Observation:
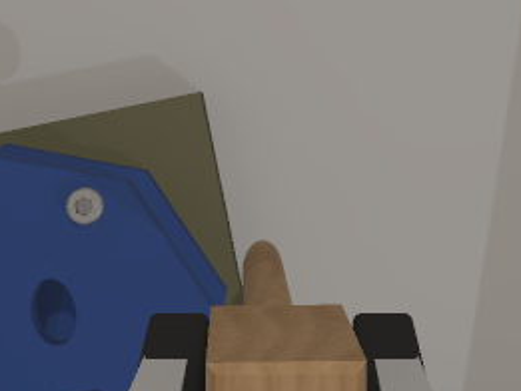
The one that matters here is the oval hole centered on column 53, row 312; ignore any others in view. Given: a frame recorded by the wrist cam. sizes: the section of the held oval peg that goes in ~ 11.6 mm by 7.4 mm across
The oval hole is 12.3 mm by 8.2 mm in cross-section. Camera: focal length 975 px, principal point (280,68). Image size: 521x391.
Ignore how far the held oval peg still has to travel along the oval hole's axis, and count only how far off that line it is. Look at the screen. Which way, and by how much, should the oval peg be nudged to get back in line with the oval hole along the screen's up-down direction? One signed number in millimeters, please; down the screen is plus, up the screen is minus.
+8 mm

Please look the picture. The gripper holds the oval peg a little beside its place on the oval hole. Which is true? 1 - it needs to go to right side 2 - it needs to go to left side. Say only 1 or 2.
2

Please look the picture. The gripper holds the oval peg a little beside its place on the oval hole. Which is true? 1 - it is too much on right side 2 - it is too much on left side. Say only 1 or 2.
1

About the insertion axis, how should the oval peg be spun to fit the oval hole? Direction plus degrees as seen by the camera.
CCW 12°

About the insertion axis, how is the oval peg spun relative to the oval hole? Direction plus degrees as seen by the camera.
CW 12°

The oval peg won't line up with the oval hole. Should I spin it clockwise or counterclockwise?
Spin it 12° counterclockwise.

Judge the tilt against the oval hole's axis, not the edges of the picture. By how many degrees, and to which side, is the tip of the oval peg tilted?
2° to the left

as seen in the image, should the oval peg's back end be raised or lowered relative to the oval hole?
it should be raised.
